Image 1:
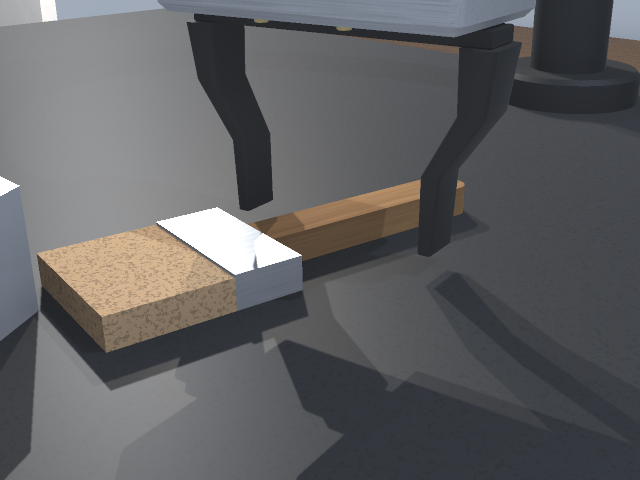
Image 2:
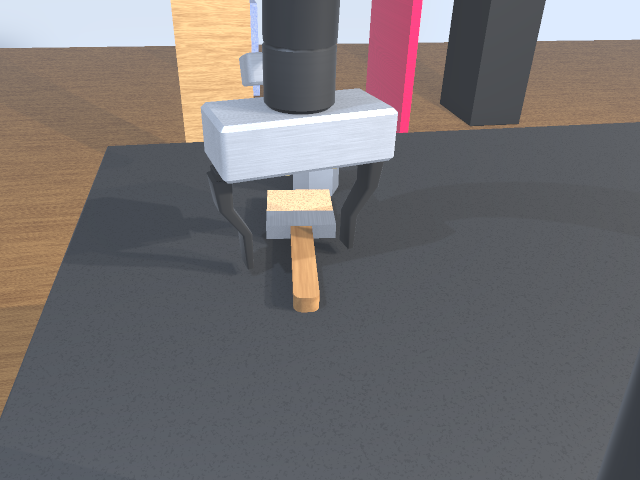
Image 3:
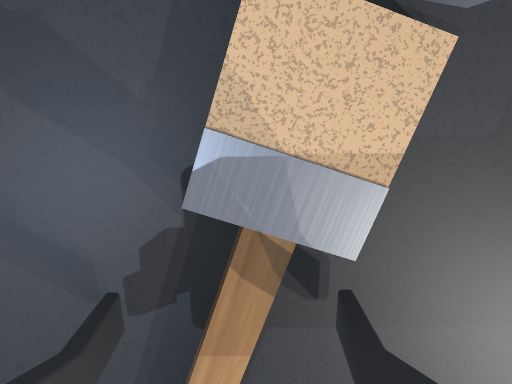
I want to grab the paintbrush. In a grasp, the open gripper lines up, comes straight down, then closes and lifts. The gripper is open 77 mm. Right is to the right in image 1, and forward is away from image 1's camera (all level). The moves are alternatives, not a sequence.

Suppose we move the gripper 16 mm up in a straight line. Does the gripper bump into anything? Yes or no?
No

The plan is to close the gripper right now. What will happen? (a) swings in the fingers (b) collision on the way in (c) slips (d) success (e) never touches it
d

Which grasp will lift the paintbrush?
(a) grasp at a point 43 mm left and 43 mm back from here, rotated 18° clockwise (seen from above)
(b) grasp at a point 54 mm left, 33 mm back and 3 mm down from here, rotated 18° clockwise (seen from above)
(b)

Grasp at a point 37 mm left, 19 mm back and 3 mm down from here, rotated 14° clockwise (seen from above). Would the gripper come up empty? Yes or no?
No

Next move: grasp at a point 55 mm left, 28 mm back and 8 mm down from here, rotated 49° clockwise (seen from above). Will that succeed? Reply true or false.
false

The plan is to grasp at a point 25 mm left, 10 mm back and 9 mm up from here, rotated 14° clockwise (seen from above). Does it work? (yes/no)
no

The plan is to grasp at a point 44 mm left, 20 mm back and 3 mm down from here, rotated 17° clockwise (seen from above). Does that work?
Yes.

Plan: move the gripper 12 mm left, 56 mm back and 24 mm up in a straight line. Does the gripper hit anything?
No

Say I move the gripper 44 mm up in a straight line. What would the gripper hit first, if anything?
Nothing

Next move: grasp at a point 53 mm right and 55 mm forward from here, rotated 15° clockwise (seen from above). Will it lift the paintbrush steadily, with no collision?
No
